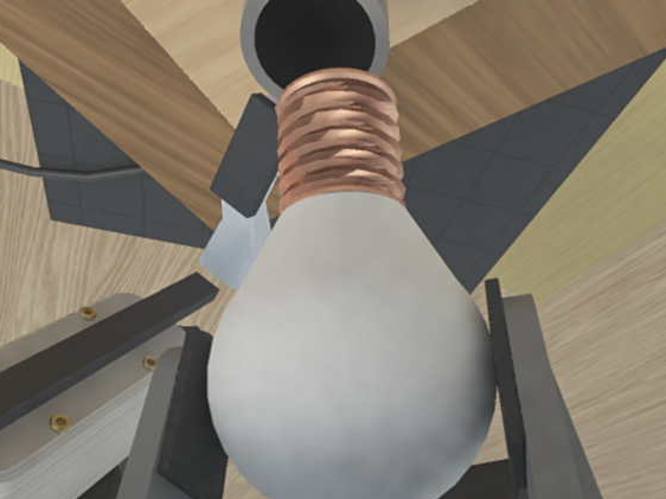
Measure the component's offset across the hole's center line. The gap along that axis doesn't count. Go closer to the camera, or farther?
Closer.
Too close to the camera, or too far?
Too far.
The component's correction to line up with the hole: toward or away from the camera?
Toward
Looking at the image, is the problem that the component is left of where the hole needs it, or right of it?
It's right of it.
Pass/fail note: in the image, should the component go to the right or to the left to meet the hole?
To the left
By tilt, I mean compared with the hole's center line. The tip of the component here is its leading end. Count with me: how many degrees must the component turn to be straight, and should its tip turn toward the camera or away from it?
19 degrees, away from the camera.
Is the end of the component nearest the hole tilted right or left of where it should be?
left
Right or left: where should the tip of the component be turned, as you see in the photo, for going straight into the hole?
right
